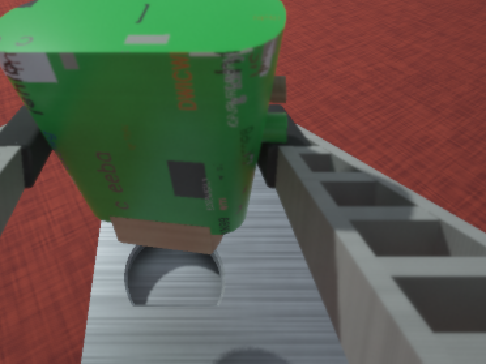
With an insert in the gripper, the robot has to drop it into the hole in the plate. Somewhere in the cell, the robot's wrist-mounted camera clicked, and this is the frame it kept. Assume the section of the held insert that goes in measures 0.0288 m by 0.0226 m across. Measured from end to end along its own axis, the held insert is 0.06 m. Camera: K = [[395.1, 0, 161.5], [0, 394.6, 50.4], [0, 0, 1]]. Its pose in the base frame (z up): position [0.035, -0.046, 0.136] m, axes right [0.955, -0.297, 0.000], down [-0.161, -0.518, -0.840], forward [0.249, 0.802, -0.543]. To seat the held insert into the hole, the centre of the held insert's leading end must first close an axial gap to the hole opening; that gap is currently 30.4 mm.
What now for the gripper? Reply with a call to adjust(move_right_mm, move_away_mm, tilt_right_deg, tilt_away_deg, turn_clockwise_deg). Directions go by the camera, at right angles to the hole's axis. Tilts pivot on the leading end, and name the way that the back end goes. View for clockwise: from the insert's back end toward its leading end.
adjust(1.5, 2.3, 8, 1, -12)
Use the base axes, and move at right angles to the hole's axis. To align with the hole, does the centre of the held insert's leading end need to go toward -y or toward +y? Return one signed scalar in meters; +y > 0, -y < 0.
0.0017
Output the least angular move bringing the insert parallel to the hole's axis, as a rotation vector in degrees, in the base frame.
[2, 8, 0]
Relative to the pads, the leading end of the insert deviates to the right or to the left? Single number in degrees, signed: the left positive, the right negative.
-8
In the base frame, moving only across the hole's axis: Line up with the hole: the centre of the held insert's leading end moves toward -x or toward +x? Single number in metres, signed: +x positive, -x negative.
0.0022
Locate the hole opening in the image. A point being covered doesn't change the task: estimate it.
[174, 273]
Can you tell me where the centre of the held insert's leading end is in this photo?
[171, 219]
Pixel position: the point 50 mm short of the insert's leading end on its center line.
[137, 63]
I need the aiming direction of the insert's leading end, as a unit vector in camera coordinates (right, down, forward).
[0.14, 0.83, 0.54]
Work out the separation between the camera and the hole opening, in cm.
13.9 cm
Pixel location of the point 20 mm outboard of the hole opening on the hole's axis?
[176, 235]
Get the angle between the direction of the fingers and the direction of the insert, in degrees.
72 deg
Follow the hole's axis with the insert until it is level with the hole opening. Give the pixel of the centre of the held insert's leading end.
[169, 280]
